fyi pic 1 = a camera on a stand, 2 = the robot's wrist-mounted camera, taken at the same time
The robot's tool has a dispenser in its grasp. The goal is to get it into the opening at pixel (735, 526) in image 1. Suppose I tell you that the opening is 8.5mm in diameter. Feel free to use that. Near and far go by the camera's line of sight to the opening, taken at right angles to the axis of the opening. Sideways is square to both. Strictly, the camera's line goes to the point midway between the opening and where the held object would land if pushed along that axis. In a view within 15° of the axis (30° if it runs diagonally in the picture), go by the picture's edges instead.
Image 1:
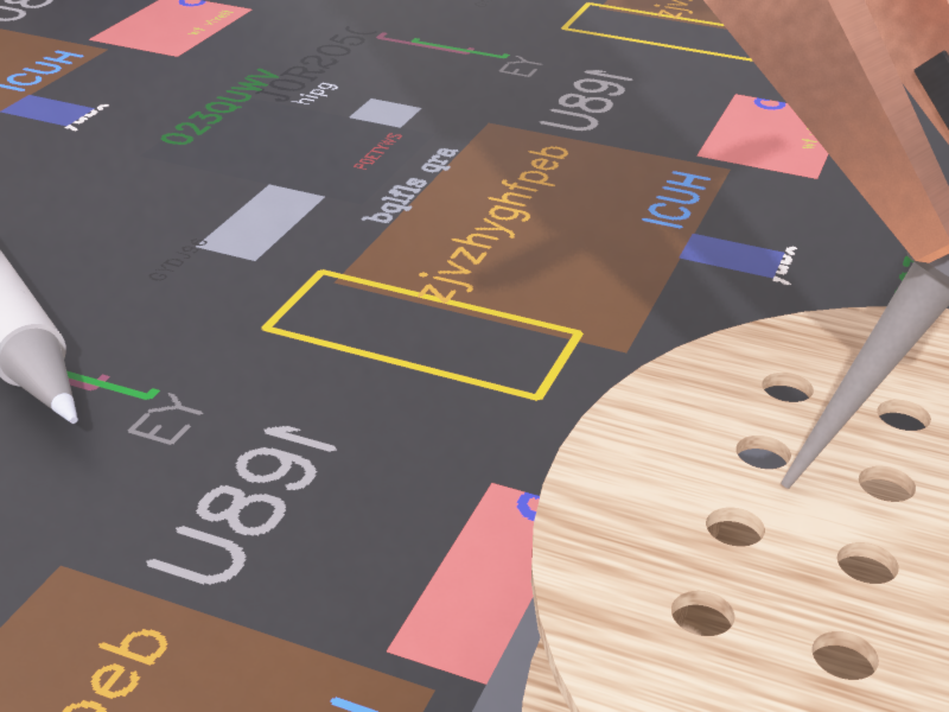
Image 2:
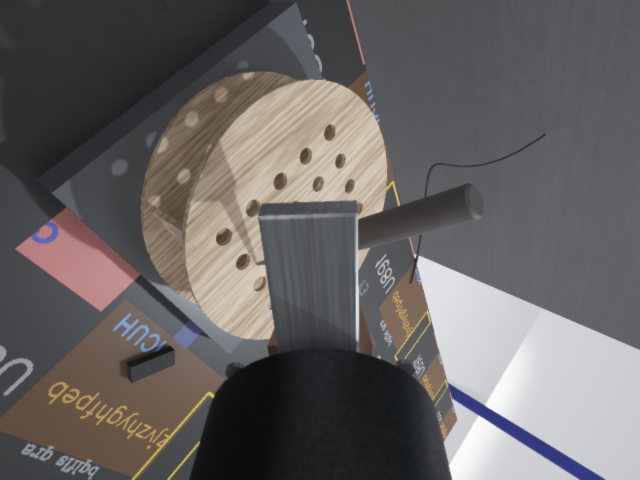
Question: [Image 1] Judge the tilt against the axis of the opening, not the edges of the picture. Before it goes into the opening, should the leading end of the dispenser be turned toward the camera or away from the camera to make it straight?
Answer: away
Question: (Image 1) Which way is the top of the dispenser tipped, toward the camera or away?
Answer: away
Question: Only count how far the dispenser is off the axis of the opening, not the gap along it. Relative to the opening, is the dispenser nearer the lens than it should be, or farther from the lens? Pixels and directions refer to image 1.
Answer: Farther
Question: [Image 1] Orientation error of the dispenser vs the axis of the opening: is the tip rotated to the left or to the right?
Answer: left
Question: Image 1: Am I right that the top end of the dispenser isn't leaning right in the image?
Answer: No
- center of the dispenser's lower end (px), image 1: [785, 485]
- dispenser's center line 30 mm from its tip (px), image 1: [904, 321]
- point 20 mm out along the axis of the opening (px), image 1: [754, 416]
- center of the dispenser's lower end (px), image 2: [257, 264]
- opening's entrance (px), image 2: [259, 283]
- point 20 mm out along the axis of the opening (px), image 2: [285, 300]
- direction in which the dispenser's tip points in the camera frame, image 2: [-0.71, 0.21, 0.67]
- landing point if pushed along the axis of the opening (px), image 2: [256, 263]
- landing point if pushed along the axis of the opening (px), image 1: [784, 488]
